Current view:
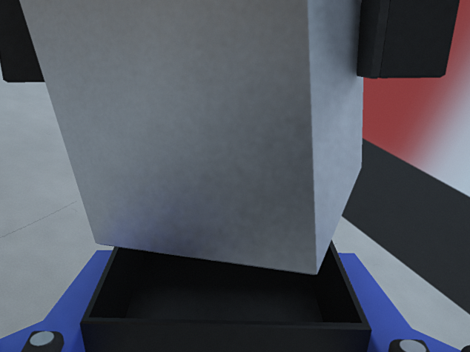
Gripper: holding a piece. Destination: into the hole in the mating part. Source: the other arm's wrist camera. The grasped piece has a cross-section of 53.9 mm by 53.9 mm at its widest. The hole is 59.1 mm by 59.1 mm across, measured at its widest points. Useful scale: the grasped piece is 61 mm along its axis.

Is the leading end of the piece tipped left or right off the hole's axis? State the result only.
Right
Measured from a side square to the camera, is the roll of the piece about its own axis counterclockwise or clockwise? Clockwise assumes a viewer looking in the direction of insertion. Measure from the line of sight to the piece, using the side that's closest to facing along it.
Clockwise
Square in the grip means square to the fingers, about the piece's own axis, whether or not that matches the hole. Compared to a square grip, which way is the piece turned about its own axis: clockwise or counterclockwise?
Clockwise
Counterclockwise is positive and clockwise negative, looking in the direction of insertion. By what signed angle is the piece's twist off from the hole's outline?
-24°
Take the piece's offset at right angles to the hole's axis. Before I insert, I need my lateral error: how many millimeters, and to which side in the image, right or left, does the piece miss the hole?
3.8 mm, right
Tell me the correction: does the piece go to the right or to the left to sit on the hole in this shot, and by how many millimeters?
To the left, 3.8 millimeters
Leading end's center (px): [238, 205]
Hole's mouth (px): [223, 248]
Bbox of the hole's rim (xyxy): [88, 202, 362, 323]
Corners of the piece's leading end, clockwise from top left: [101, 244], [196, 166], [357, 170], [313, 274]
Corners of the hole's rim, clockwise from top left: [137, 202], [311, 203], [362, 323], [88, 317]
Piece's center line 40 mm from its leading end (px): [218, 44]
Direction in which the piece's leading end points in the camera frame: [0.15, 0.88, 0.45]
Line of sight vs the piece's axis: 65 deg
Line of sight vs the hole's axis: 58 deg
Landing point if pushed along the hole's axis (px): [237, 246]
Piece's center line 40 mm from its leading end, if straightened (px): [242, 42]
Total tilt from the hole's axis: 8 deg
